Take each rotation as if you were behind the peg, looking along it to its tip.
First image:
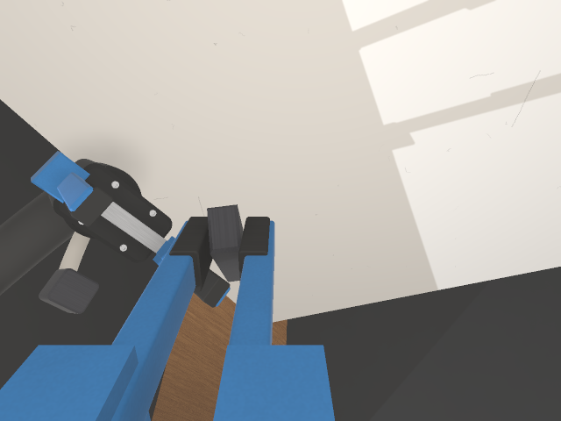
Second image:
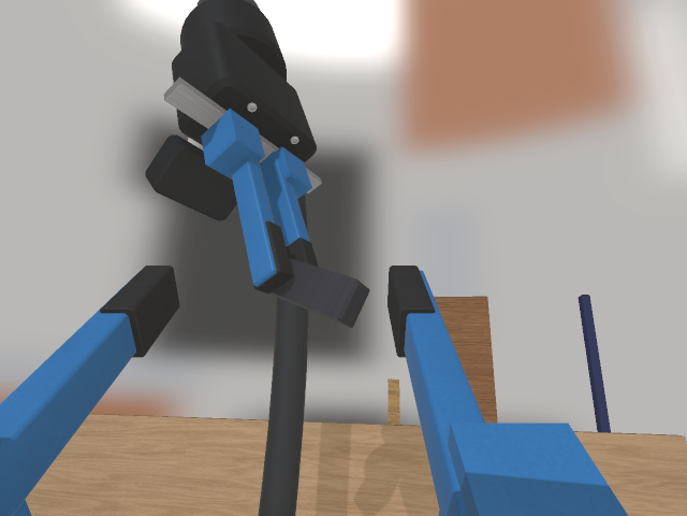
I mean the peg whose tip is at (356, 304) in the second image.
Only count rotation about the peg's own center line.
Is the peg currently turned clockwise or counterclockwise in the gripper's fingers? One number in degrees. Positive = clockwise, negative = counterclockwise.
-8
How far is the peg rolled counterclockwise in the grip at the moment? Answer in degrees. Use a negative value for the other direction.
+8
